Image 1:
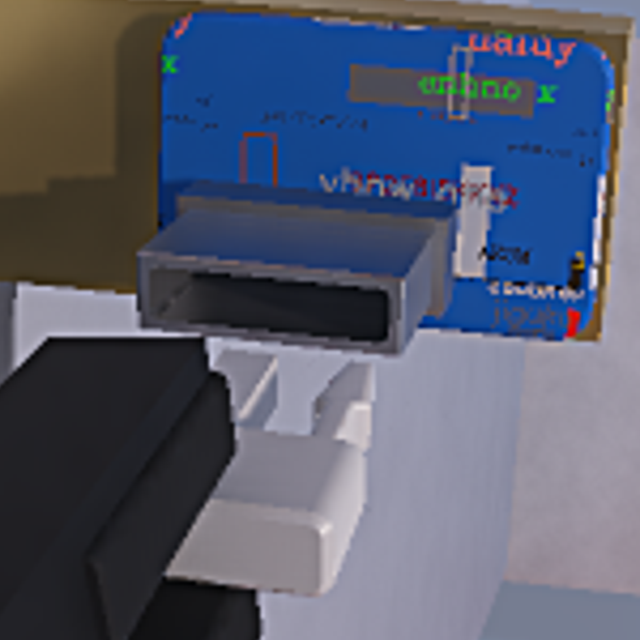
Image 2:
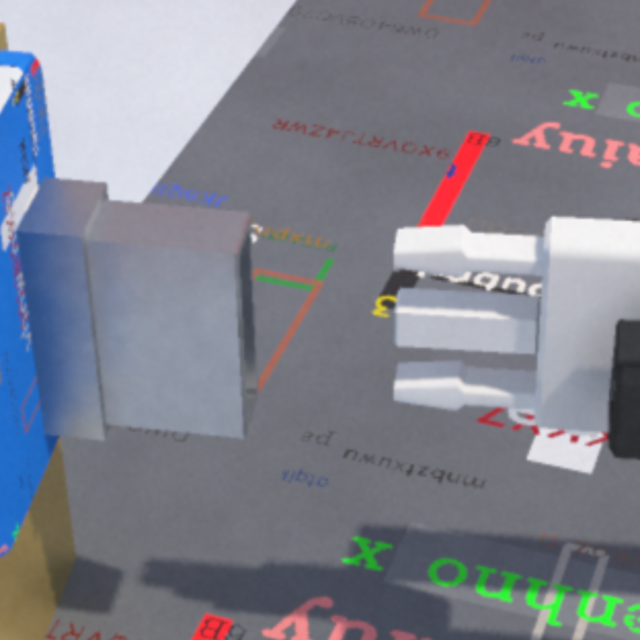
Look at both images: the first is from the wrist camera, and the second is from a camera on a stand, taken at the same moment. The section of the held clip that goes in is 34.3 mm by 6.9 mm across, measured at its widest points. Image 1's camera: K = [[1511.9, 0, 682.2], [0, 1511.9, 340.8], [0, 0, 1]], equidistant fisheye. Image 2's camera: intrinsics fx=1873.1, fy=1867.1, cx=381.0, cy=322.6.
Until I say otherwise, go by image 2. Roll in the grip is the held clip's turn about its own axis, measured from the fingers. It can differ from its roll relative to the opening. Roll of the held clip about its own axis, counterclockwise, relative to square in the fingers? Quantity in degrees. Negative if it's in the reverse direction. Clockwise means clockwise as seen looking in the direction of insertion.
-6.8

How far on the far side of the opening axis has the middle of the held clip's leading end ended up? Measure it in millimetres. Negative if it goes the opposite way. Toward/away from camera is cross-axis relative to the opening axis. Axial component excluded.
-2.5

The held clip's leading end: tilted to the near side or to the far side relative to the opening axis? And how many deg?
1.3° to the near side
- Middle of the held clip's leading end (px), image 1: [251, 375]
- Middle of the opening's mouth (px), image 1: [266, 304]
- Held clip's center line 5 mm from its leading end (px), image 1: [241, 391]
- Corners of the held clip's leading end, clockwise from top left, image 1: [135, 335], [373, 363], [371, 414], [136, 386]
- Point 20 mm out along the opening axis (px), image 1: [225, 353]
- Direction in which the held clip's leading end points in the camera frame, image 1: [0.00, -0.37, 0.93]
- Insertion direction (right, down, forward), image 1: [0.01, -0.33, 0.94]
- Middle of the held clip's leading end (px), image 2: [396, 316]
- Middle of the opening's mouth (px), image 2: [248, 328]
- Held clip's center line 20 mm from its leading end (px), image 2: [518, 323]
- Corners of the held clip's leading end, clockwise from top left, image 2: [398, 227], [398, 376], [394, 402], [393, 251]
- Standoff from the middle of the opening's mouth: 24.7 mm
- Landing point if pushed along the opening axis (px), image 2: [248, 302]
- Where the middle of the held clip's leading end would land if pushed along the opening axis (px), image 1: [300, 312]

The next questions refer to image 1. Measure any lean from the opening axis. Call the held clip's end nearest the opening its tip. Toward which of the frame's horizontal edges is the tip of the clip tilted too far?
Toward the top edge

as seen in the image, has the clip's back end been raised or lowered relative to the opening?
it's been lowered.
